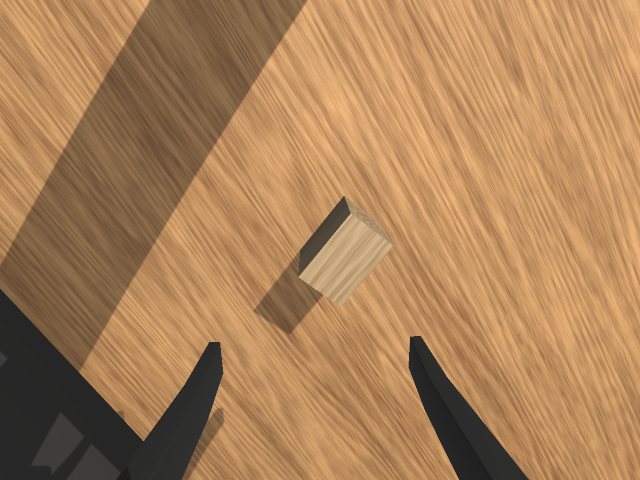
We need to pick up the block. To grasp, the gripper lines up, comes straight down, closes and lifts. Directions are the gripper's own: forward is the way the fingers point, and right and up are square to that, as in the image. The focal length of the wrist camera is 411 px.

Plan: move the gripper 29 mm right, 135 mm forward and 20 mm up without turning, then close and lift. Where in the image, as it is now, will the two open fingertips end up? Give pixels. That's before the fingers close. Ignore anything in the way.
[305, 211] and [407, 209]

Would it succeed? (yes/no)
no

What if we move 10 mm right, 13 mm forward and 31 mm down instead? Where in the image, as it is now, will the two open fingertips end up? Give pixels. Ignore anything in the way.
[259, 403] and [422, 398]

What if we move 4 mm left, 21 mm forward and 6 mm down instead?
[222, 341] and [386, 337]
